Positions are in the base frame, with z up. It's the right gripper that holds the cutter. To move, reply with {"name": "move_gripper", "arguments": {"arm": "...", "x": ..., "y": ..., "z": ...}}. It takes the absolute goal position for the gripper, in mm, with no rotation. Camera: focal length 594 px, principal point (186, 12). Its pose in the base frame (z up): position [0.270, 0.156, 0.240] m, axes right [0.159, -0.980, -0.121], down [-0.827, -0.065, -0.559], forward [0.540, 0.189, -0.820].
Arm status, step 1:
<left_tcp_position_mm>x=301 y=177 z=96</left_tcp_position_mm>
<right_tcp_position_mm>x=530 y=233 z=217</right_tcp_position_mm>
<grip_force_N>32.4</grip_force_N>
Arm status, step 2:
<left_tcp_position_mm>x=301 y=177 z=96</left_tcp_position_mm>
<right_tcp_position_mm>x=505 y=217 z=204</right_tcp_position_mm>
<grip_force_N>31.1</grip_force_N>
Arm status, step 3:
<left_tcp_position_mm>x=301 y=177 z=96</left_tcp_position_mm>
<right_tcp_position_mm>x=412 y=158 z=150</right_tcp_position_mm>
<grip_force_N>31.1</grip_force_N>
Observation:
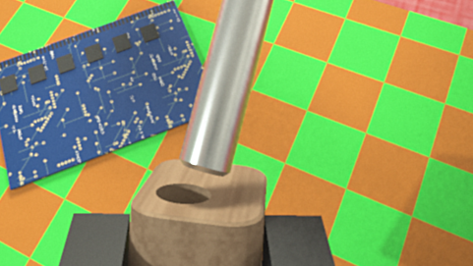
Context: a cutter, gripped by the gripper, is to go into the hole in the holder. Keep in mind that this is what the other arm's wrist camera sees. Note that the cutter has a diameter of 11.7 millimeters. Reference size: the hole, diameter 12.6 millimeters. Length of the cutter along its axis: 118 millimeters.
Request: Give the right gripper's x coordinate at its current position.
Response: 412 mm
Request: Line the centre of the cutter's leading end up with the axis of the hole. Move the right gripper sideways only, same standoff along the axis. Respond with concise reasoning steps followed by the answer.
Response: Now at x=412 y=158 z=150
Move by x=1 y=4 z=-1
x: 412 + 1 = 413
y: 158 + 4 = 162
z: 150 - 1 = 149
Answer: {"name": "move_gripper", "arguments": {"arm": "right", "x": 413, "y": 162, "z": 149}}
